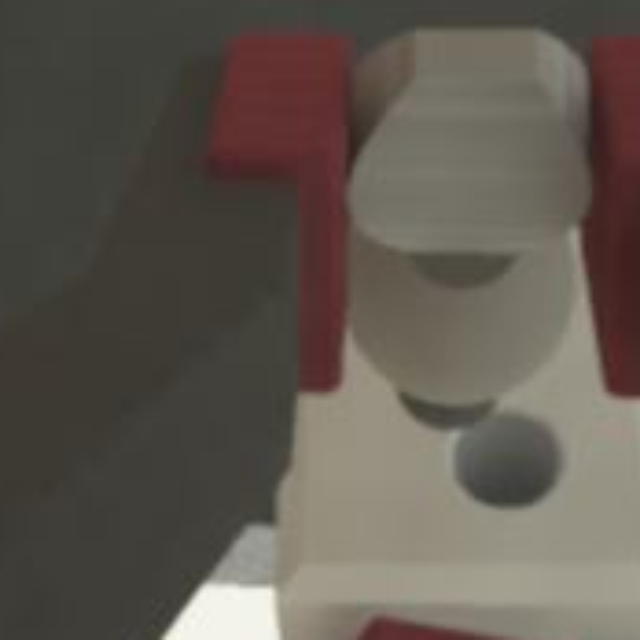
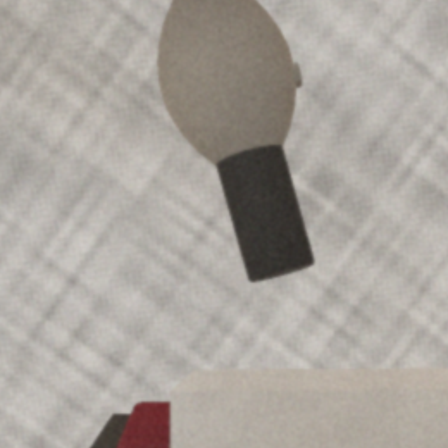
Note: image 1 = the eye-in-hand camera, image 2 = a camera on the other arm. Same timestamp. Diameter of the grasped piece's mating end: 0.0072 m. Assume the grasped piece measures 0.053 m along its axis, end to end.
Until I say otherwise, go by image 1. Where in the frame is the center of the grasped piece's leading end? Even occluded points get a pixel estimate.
(448, 378)
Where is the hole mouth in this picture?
(505, 456)
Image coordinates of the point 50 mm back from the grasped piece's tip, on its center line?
(474, 84)
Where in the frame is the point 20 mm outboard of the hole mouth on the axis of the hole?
(509, 297)
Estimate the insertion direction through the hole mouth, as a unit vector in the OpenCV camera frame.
[0.04, 0.66, 0.75]
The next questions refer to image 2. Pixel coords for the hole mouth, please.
(282, 370)
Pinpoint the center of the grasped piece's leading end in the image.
(282, 273)
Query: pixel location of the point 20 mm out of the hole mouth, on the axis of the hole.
(281, 170)
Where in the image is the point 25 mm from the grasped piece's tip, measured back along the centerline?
(215, 37)
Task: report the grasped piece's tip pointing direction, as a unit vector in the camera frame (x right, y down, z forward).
[0.27, 0.96, 0.05]
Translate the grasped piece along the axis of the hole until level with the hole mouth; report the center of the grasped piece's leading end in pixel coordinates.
(283, 371)
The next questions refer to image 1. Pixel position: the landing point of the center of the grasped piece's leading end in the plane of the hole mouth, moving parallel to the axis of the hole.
(449, 455)
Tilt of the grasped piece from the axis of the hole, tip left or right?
Left
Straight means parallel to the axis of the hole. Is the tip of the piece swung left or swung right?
It's swung left.
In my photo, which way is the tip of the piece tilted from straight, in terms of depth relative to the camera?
Away from the camera
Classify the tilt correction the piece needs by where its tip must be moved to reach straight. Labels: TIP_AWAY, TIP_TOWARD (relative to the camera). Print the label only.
TIP_TOWARD
